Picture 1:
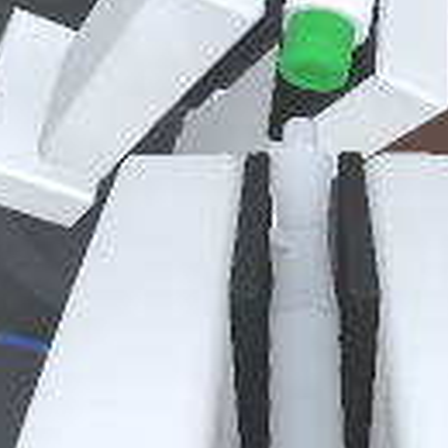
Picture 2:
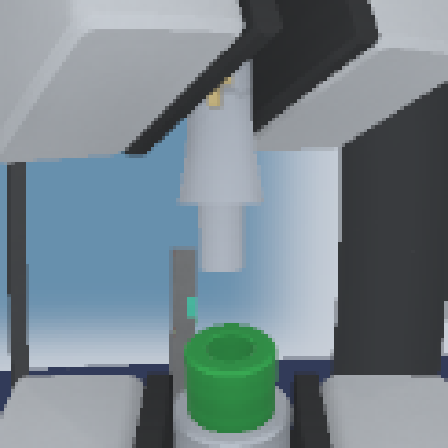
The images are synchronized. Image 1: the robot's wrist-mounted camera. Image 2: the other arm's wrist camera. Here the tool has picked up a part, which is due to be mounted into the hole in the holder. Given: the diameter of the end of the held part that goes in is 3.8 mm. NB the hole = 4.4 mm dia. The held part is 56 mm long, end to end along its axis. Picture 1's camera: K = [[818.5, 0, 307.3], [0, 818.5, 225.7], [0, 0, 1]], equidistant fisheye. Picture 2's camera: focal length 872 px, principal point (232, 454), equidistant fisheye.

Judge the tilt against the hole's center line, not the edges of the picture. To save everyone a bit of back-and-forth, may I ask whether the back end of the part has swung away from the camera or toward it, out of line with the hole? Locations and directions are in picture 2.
Away

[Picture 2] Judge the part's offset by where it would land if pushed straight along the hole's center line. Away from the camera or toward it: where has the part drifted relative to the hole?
Away from it

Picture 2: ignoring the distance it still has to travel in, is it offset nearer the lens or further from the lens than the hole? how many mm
further from the lens, 1.0 mm
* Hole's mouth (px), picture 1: (311, 75)
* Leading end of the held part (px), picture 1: (299, 127)
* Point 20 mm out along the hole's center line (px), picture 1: (278, 231)
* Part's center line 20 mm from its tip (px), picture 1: (303, 274)
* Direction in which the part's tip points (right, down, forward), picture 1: [-0.02, -0.81, 0.58]
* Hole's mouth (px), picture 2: (230, 346)
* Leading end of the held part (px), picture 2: (222, 269)
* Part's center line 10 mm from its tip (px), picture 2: (220, 154)
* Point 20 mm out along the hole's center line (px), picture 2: (226, 138)
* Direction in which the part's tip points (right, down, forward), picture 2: [0.01, 0.94, 0.33]
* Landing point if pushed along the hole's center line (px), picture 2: (223, 340)
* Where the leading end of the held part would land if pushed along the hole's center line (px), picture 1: (311, 71)

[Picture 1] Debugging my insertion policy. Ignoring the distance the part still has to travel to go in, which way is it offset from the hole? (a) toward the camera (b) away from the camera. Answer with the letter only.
a

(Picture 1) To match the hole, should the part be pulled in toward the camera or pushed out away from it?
Pushed out

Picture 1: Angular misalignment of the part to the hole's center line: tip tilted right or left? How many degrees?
10 deg left

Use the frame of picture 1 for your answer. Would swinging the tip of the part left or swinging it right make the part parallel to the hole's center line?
Right
